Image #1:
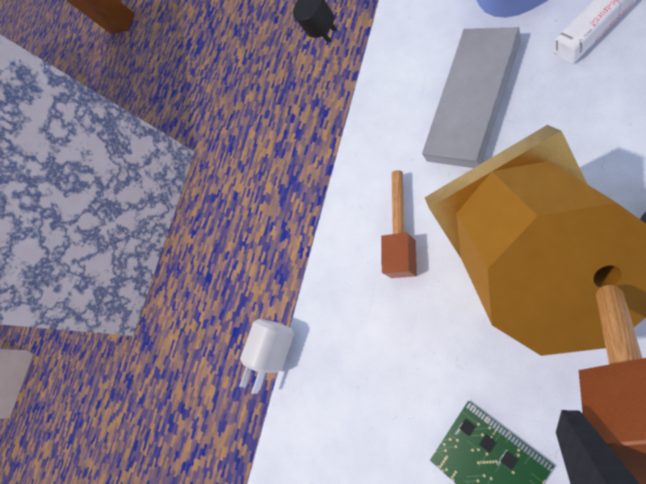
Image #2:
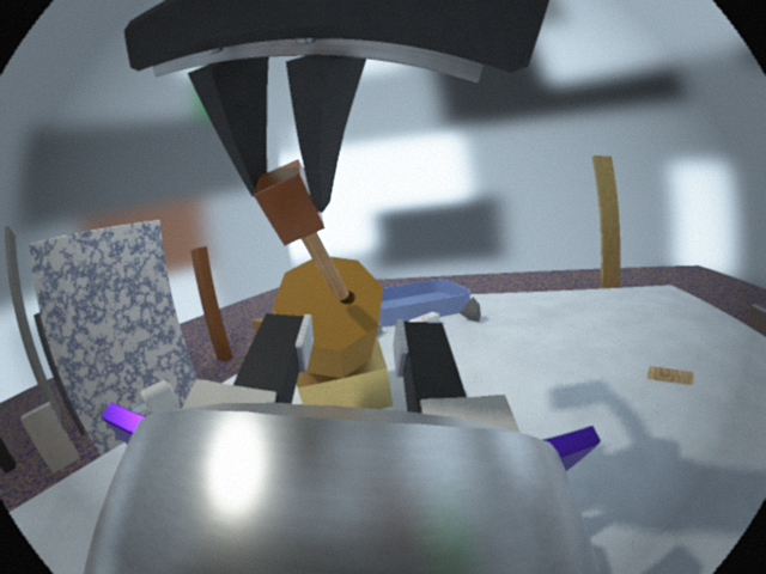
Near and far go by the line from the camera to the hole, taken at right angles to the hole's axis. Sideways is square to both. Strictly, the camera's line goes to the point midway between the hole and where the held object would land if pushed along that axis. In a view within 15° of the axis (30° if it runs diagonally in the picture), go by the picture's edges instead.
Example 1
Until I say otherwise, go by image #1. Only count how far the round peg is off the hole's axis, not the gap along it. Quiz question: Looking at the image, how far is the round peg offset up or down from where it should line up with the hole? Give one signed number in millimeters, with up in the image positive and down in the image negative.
-4.2 mm
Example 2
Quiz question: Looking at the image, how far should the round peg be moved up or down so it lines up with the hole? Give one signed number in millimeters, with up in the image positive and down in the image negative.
+4.2 mm
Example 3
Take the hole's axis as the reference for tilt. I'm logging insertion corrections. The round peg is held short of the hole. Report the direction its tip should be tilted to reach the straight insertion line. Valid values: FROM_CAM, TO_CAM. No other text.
TO_CAM
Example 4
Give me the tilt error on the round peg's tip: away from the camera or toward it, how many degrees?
Away from the camera, 15°
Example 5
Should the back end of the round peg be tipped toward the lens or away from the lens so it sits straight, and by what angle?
Away from the lens, 15°
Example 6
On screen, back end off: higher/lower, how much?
Lower, 14°
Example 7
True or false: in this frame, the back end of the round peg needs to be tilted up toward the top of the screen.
True
